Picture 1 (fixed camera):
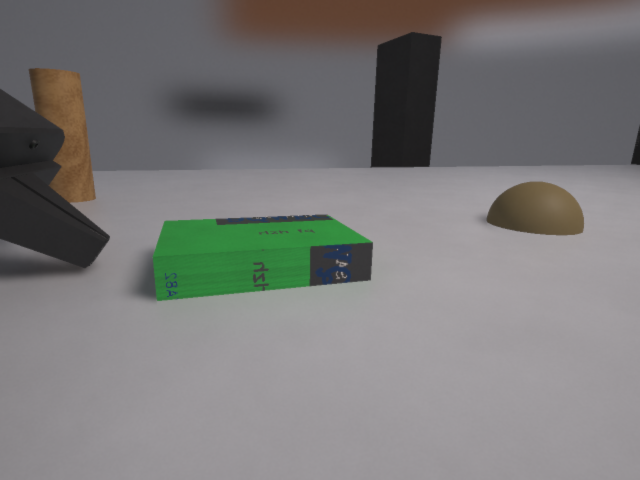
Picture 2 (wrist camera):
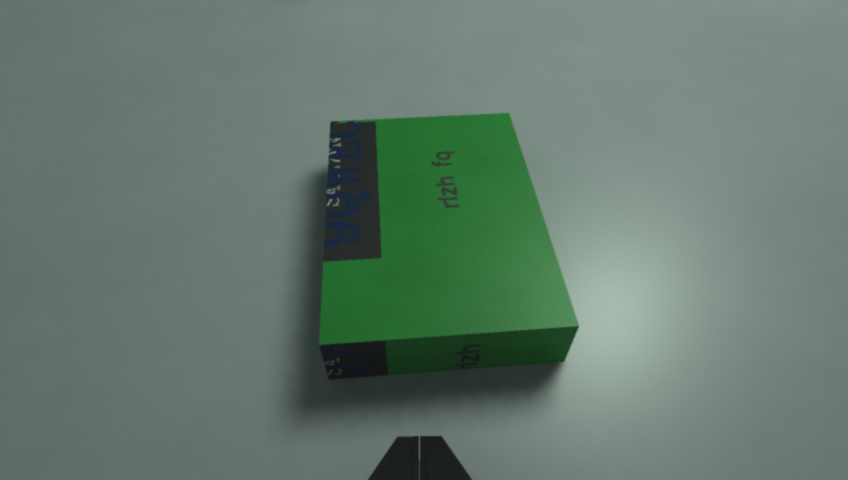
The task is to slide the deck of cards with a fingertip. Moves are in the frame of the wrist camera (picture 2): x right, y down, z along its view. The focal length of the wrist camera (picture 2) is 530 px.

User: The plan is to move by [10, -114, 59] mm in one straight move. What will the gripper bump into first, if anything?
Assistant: The deck of cards

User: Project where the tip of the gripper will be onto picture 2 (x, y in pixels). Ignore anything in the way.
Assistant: [450, 51]

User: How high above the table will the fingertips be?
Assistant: 41 mm

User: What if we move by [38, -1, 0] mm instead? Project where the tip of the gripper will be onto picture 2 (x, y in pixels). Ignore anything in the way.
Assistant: [585, 459]
